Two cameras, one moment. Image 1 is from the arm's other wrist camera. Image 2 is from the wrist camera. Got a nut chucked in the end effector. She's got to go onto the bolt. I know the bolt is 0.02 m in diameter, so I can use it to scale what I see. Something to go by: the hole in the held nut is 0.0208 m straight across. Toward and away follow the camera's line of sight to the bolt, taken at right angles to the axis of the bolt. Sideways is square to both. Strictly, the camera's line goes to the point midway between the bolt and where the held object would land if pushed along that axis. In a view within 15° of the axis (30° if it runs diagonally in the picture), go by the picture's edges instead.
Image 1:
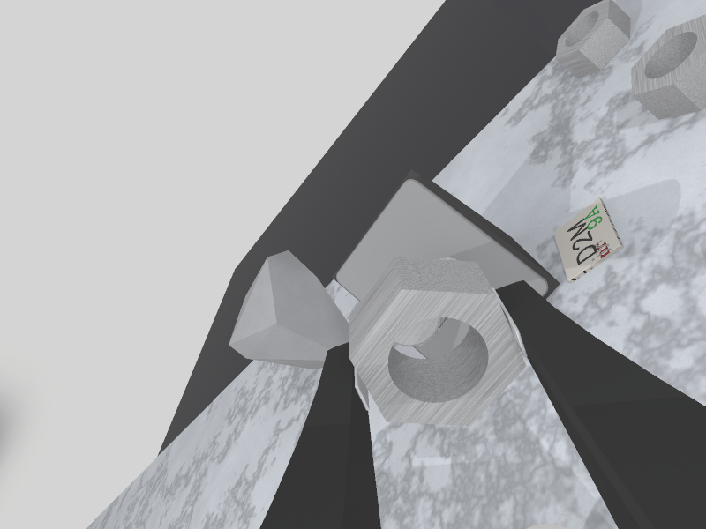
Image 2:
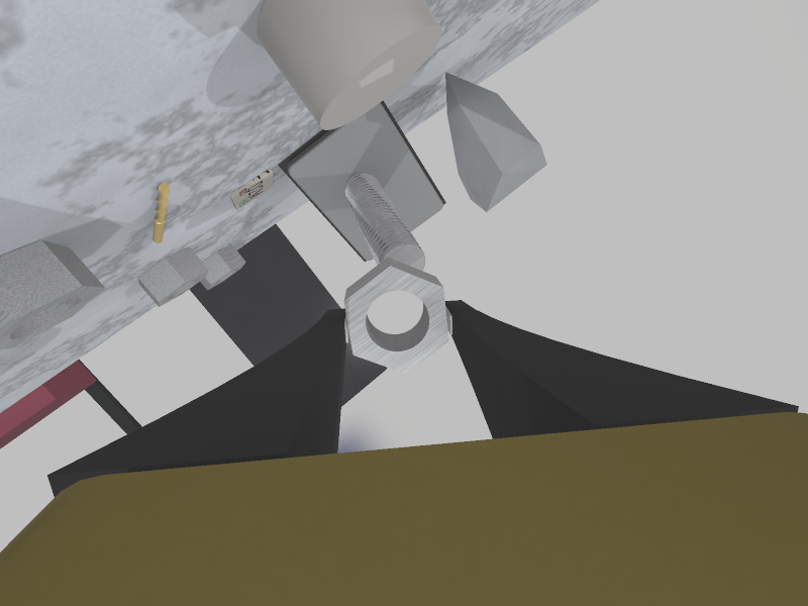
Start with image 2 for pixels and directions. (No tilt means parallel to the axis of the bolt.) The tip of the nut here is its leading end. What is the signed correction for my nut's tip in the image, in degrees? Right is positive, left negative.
-2°

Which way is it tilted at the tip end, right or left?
right

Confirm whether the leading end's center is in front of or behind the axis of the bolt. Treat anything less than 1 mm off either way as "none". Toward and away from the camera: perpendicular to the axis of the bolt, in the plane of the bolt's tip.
in front

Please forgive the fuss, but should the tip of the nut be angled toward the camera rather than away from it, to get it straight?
Yes

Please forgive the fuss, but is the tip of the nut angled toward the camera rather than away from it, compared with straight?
No
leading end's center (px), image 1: [426, 321]
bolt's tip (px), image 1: [407, 314]
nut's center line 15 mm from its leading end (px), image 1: [436, 356]
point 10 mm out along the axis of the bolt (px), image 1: [398, 320]
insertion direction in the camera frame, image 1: [0.32, -0.10, 0.94]
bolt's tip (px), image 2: [403, 265]
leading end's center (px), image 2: [394, 307]
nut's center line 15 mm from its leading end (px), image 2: [397, 319]
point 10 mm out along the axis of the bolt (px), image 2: [411, 279]
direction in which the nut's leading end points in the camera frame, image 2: [-0.08, -0.27, 0.96]
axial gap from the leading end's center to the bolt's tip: 25.3 mm
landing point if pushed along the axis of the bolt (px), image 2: [377, 269]
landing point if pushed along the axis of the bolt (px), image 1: [444, 303]
